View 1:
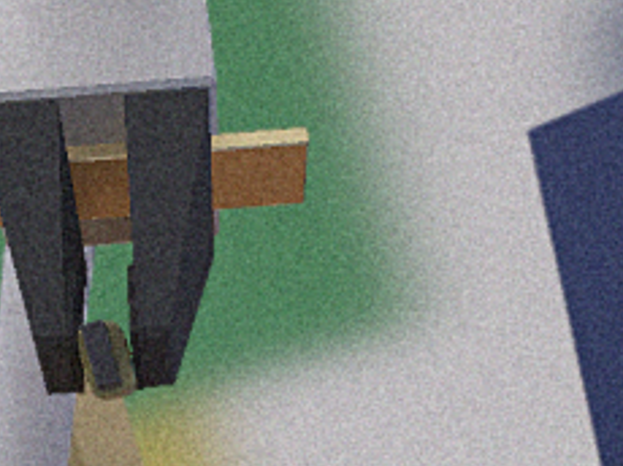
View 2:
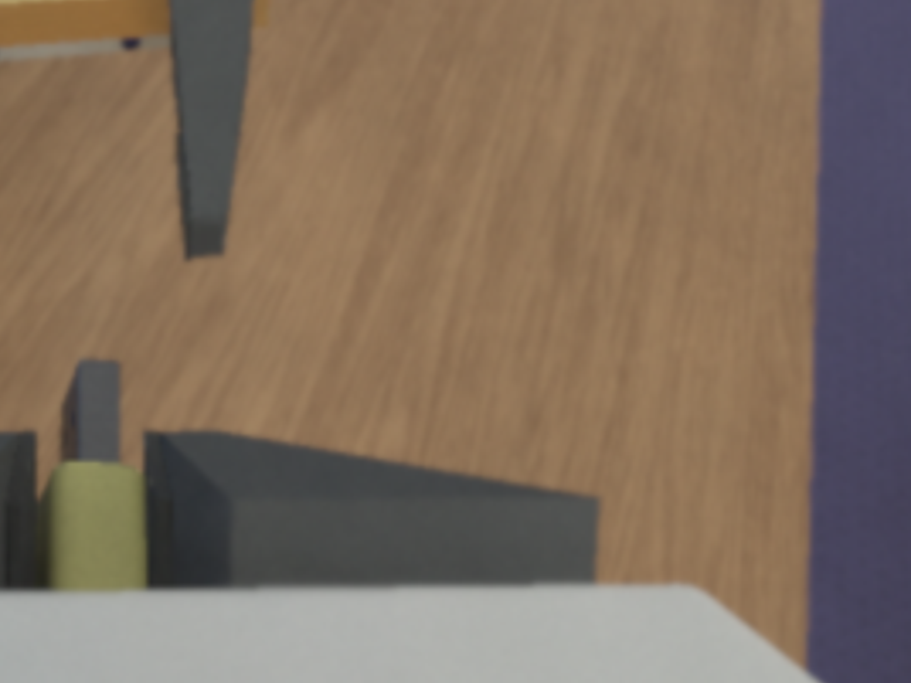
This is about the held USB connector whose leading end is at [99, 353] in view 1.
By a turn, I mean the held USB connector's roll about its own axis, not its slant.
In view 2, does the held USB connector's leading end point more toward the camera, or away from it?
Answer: Away

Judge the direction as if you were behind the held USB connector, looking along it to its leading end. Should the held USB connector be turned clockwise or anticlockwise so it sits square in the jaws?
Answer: Anticlockwise

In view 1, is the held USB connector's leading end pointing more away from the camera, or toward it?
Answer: Toward

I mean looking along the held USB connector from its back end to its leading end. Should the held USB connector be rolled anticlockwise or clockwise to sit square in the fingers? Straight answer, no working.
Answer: Anticlockwise

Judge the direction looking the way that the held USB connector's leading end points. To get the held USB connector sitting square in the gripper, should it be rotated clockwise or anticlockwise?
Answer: Anticlockwise
